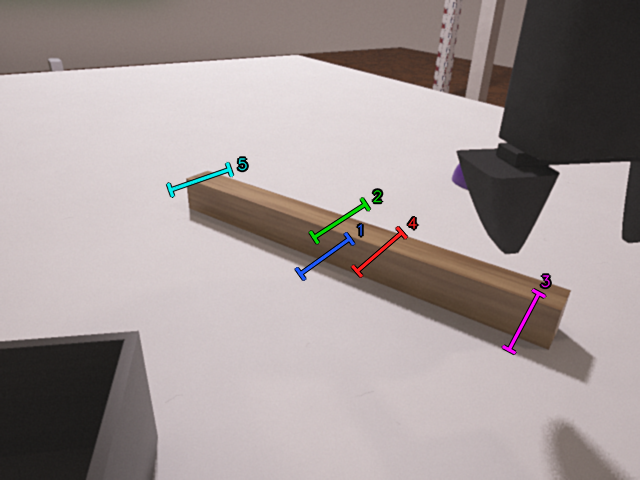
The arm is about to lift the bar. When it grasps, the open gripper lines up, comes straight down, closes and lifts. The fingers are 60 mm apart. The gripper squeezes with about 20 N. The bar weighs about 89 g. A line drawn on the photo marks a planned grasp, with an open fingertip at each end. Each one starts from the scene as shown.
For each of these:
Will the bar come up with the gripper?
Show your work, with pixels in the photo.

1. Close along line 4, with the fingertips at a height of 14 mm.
Open fingertips: (357, 271) and (401, 232)
Way in: clear.
The fingers overlap it by 11 mm from their tips.
Width at the pads: 22 mm
Once gripped, the pads press on it head-on.
Weight: about 89 g
Center of mass: (341, 240), 28 mm horizontally from the middle of where it's gripped
The pads can hold that.
Answer: Yes

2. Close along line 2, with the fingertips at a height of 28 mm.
Open fingertips: (314, 237) and (365, 204)
Way in: clear.
Between the pads: nothing. They close 3 mm short of it.
Answer: No
